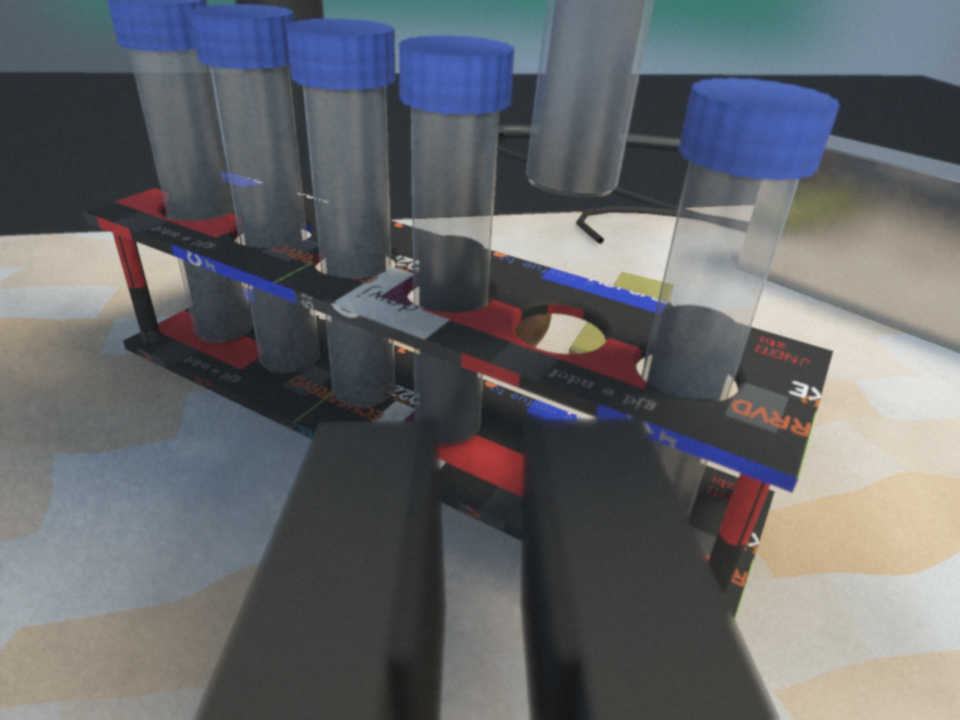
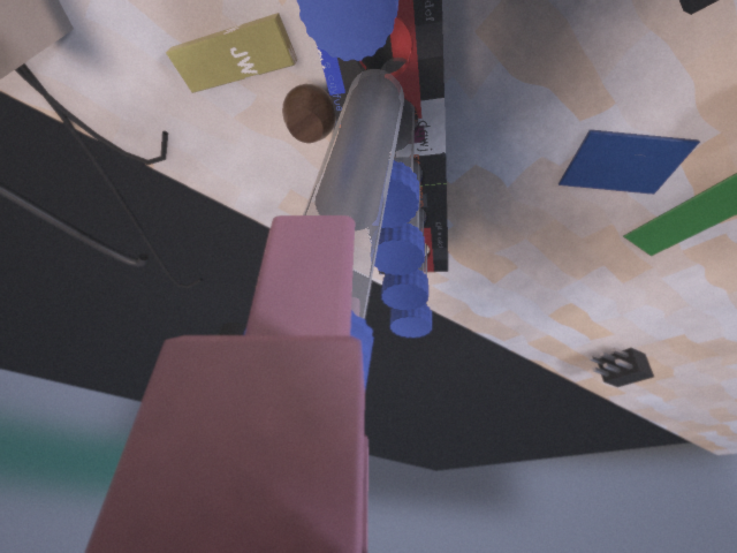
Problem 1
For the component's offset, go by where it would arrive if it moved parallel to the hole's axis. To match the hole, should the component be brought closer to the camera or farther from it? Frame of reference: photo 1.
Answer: Closer

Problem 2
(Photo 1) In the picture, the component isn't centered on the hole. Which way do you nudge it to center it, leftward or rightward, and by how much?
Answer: Rightward, 1.6 mm

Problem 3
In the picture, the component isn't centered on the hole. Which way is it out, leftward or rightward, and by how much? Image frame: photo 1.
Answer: Leftward, 1.6 mm

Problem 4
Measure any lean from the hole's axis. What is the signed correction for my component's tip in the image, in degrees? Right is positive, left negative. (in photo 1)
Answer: 2°

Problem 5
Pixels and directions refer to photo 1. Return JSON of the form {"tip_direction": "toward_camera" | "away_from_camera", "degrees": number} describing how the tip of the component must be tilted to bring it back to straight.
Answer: {"tip_direction": "away_from_camera", "degrees": 3}

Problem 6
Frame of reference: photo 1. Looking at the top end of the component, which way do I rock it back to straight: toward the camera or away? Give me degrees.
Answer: Toward the camera, 3°
